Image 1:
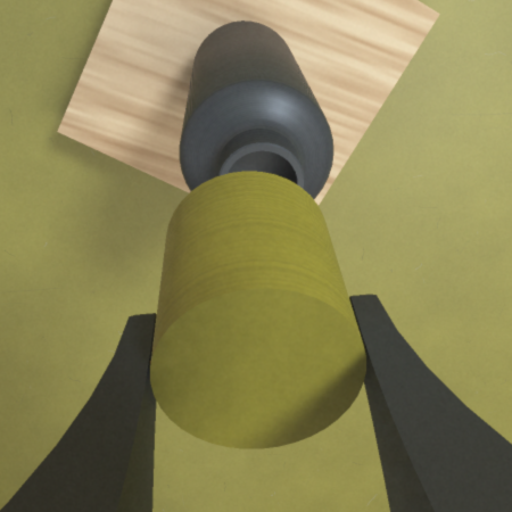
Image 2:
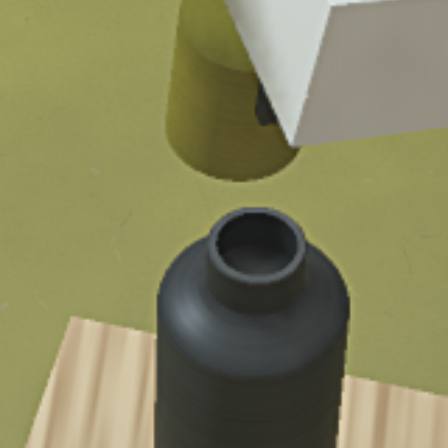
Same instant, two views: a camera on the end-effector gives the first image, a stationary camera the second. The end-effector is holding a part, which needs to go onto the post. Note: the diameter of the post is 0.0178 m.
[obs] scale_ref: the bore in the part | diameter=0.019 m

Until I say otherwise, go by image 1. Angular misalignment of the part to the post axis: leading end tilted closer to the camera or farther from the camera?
Closer

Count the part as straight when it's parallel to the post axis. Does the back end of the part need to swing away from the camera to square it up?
No

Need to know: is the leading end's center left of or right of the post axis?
Left

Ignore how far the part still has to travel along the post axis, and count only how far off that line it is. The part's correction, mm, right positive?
3.6 mm

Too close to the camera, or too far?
Too close.

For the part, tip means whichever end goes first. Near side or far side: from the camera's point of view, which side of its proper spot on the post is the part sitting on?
Near side
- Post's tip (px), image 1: (261, 185)
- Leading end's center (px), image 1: (247, 243)
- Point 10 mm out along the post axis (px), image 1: (264, 205)
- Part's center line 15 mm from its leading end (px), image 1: (253, 308)
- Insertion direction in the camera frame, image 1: [-0.06, -0.45, 0.89]
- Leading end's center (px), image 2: (233, 130)
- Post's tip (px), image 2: (257, 243)
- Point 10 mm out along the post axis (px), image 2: (259, 207)
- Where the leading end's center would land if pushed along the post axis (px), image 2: (226, 269)
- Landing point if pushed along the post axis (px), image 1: (239, 154)

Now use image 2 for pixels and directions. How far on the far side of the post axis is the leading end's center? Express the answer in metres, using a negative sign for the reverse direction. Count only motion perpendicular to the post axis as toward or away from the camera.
-0.0061

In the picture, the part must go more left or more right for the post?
More right

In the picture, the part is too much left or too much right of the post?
Too much left
